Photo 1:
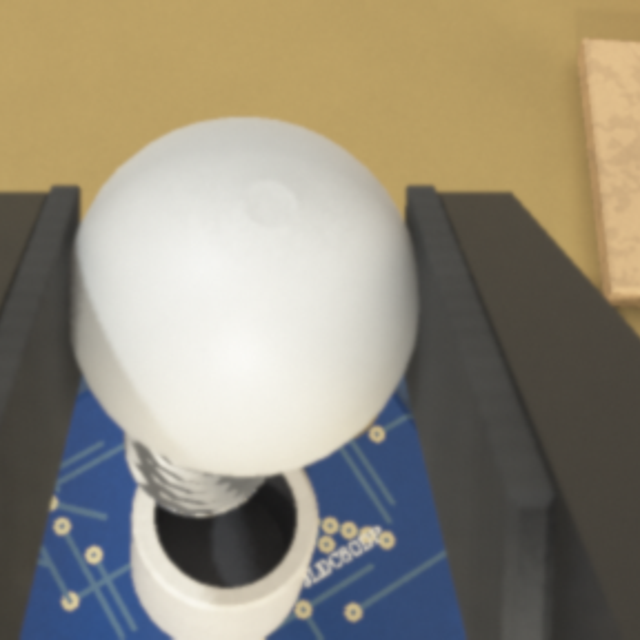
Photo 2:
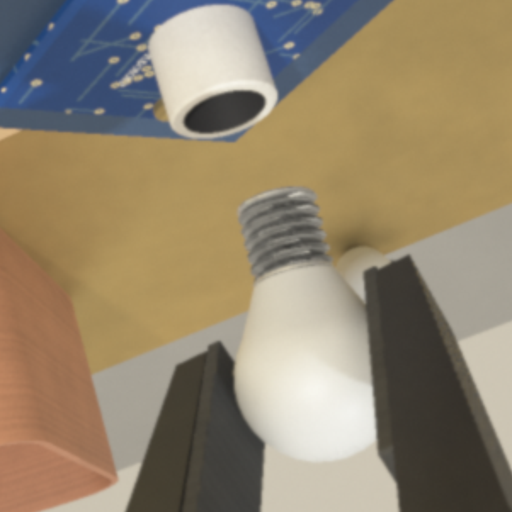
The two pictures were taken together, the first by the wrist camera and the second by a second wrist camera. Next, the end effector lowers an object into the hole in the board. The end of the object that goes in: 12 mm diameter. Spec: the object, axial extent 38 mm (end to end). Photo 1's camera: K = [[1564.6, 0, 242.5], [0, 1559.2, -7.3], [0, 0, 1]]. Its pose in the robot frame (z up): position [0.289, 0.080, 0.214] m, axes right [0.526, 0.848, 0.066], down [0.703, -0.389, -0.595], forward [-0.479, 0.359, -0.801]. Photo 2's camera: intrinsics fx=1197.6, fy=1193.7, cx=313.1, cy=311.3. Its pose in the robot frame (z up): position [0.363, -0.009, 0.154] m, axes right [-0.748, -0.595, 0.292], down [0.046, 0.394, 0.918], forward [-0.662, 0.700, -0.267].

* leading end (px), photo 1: (197, 445)
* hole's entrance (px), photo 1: (225, 514)
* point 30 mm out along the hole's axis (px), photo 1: (249, 379)
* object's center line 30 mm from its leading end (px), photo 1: (251, 265)
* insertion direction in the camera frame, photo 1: [-0.07, 0.60, 0.80]
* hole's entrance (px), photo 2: (225, 112)
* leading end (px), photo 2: (275, 201)
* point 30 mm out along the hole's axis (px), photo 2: (283, 298)
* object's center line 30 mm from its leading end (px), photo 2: (325, 403)
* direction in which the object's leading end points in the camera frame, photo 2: [-0.23, -0.95, 0.22]
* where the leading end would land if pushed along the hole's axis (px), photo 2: (244, 103)
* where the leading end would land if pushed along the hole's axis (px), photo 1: (189, 512)
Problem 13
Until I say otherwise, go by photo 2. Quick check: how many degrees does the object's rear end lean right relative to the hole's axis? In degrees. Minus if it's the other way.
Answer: -4
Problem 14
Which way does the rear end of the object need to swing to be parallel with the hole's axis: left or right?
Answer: right
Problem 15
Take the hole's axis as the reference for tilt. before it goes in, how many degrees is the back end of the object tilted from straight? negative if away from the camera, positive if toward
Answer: -3°
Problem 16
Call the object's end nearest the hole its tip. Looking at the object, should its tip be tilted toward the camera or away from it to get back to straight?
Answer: away
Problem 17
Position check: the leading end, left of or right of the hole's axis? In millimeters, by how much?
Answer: right, 3.1 mm
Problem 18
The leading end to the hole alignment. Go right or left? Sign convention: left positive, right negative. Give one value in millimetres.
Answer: 3.1
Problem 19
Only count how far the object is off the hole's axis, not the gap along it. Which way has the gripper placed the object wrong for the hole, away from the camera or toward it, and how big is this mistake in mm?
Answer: Toward the camera, 0.7 mm.
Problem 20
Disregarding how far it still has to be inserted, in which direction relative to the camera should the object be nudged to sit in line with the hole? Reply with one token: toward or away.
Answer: away
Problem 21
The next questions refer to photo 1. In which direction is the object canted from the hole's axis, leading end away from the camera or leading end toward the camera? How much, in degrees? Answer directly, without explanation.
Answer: toward, 2°
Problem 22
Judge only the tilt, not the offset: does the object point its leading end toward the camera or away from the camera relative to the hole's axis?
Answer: toward
